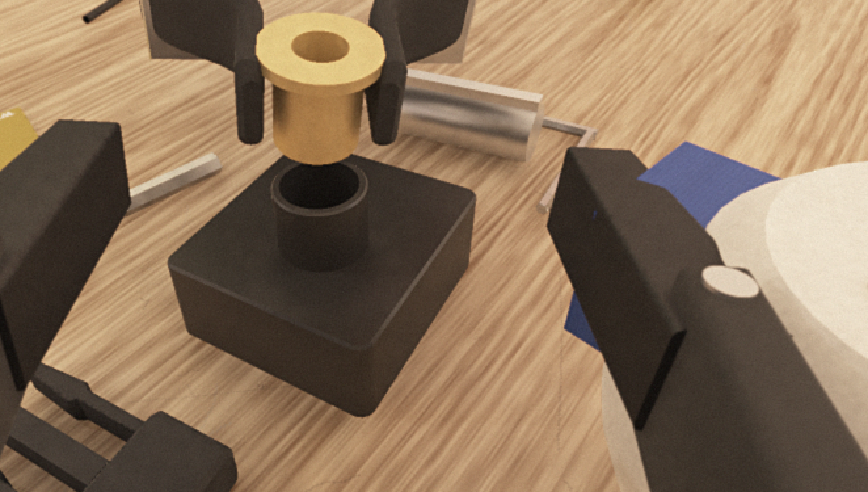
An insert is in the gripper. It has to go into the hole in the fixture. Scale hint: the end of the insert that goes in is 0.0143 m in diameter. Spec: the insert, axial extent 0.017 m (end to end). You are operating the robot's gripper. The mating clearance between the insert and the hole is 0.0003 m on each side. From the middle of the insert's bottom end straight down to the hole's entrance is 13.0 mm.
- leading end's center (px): (315, 135)
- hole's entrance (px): (319, 183)
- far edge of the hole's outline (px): (317, 160)
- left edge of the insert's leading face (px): (272, 135)
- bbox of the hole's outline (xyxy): [278, 160, 359, 209]
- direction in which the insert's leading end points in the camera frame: [-0.05, 0.68, 0.74]
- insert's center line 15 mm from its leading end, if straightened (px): (309, 50)
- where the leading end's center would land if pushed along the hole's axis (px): (320, 198)
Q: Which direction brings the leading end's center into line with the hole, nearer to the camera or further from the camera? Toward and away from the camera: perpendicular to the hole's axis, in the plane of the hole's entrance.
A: further
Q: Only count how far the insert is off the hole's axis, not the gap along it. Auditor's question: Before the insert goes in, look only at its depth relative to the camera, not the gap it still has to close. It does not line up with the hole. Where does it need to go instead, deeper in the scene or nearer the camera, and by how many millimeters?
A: Deeper in the scene, 4.2 mm
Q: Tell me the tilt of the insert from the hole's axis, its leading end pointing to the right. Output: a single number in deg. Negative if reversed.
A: -6
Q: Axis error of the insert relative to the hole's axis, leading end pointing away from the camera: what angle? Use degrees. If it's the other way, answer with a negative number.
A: 7
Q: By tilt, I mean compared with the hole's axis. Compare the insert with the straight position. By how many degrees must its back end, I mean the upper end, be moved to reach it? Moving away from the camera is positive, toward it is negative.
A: +7°
